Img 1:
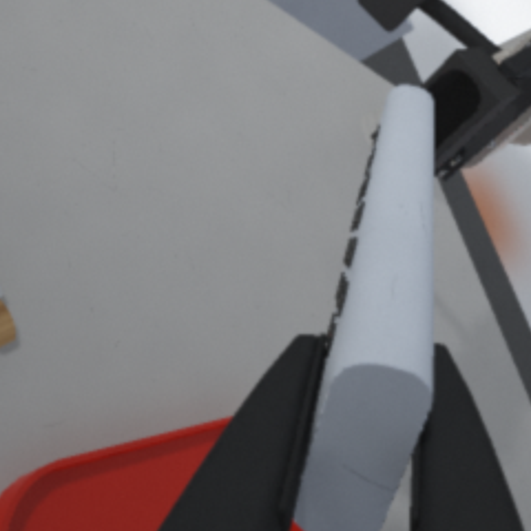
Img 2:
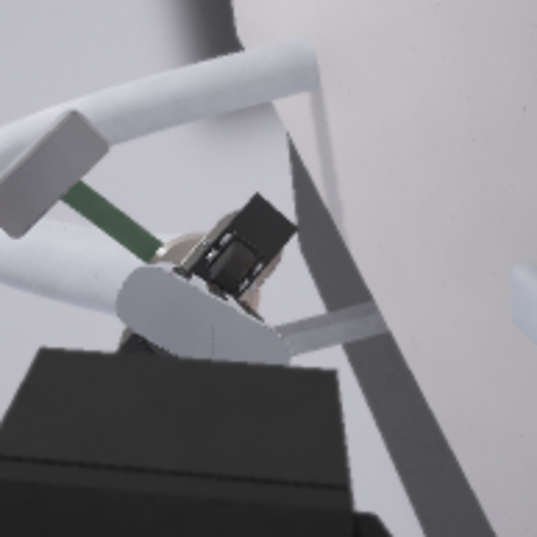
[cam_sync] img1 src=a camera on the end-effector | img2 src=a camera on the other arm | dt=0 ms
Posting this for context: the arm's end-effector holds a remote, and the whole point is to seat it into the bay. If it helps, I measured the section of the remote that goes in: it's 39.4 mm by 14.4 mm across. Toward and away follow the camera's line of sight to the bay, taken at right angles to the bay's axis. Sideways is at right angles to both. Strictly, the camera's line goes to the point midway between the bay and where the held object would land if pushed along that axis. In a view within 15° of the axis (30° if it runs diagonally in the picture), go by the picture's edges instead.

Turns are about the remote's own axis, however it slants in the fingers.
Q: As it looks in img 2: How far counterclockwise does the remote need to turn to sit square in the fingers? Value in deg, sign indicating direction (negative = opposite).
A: -12
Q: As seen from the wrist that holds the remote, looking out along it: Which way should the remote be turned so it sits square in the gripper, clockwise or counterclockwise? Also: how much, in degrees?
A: Counterclockwise, 12°
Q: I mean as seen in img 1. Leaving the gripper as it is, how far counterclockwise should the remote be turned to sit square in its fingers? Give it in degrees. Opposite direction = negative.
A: 12
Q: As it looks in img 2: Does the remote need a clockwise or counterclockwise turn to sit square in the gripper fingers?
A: Clockwise
